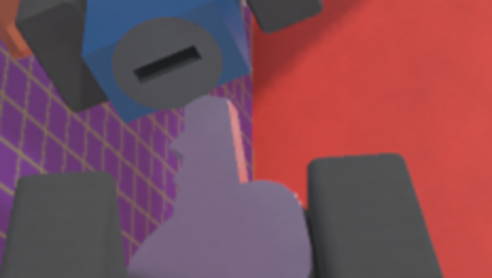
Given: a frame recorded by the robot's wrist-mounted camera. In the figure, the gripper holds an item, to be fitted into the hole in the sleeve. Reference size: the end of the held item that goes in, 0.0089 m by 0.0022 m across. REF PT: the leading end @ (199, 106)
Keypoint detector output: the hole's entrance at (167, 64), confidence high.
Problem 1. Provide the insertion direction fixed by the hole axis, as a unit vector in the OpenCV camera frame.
[-0.03, -0.48, 0.88]
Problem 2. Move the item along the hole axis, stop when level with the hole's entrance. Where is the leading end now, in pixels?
(195, 57)
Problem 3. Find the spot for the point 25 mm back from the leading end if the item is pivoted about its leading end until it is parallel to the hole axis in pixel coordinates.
(209, 248)
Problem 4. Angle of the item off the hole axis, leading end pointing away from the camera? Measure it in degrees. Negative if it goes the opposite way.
0
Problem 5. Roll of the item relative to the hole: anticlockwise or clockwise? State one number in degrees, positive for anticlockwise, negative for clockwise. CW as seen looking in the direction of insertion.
6
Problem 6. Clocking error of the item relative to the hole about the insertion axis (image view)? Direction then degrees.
CCW 6 deg
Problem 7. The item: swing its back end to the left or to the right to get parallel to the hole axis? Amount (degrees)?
Left, 1°
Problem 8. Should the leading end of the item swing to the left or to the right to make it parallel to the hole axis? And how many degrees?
Right, 1°
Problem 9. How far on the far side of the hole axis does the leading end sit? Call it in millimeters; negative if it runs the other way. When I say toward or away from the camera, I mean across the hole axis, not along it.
-0.8
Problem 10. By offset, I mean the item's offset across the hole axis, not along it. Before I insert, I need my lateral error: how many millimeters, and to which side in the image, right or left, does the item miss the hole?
3.9 mm, right
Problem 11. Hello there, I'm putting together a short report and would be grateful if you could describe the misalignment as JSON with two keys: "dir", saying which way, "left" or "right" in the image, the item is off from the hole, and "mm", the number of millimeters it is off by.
{"dir": "right", "mm": 3.9}
